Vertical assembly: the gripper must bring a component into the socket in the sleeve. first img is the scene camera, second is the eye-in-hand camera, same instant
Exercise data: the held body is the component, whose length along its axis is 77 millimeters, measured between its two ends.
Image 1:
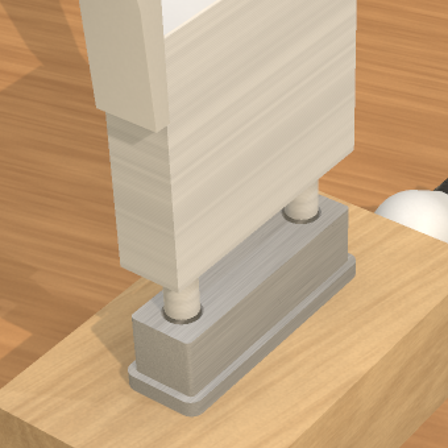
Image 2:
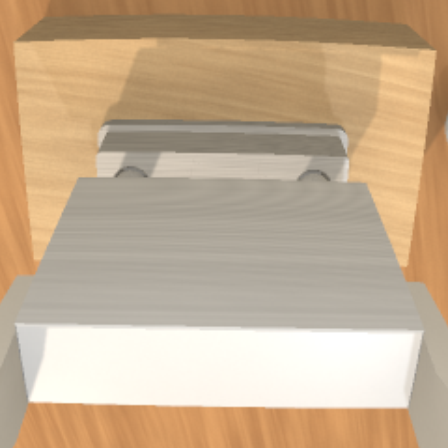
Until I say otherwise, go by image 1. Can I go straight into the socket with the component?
Yes. It's lined up and straight, so push it straight in.
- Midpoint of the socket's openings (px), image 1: (243, 259)
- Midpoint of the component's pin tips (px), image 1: (243, 259)
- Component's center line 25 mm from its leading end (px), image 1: (240, 170)
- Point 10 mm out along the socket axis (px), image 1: (242, 225)
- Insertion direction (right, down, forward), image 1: [0.02, 0.74, 0.67]
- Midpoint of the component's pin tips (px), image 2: (222, 185)
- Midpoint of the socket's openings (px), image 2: (222, 184)
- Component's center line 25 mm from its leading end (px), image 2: (221, 228)
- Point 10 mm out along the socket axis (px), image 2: (221, 201)
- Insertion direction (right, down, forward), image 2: [-0.01, -0.55, 0.84]
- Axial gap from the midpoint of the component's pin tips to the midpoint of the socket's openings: 0.2 mm
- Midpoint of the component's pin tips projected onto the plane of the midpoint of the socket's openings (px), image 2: (222, 184)
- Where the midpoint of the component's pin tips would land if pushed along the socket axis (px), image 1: (243, 259)
